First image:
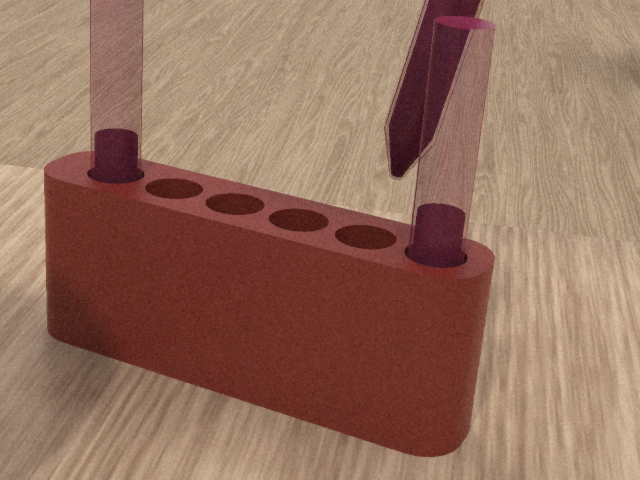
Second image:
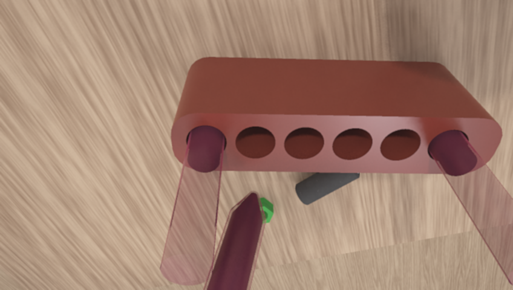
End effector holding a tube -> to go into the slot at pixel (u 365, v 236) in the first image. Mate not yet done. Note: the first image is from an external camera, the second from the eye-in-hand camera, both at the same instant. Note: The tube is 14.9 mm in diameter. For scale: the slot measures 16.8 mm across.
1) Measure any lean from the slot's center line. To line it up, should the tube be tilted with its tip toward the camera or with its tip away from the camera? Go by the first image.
Tilt it 3° with its tip toward the camera.
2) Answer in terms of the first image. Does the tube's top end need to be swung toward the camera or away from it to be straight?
The top end needs to be swung away from the camera.
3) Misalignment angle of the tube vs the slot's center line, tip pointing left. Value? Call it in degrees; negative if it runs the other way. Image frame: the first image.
11
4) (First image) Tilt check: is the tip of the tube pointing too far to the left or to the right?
left
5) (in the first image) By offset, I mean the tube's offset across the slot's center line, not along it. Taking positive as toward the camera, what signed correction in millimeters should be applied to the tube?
+16.6 mm
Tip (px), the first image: (395, 177)
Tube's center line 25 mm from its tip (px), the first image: (422, 95)
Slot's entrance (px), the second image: (255, 142)
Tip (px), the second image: (254, 193)
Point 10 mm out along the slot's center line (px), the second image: (255, 157)
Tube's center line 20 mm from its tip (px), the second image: (243, 230)
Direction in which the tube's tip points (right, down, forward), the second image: [0.19, -0.60, 0.78]
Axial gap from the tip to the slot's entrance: 11.9 mm
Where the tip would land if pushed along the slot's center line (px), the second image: (253, 175)
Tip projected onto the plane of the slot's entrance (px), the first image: (391, 216)
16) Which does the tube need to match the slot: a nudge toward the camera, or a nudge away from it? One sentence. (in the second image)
It needs a nudge toward the camera.
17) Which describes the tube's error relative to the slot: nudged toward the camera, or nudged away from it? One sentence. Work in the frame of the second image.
It's nudged away from the camera.
